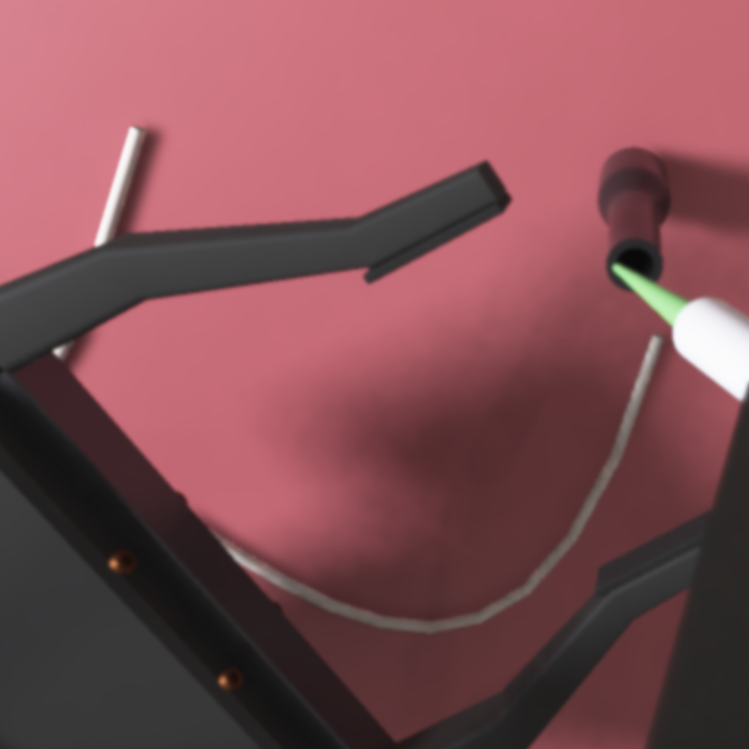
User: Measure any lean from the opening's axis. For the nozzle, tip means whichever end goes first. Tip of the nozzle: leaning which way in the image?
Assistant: Left

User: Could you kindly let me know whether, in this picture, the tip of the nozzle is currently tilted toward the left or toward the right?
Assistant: The tip is tilted toward the left.

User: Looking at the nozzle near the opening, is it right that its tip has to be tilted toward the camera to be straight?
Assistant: Yes

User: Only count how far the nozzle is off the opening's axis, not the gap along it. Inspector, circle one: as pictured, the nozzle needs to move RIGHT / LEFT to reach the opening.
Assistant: Right

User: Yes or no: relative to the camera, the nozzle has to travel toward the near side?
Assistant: No

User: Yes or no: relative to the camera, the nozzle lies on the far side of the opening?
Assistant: No
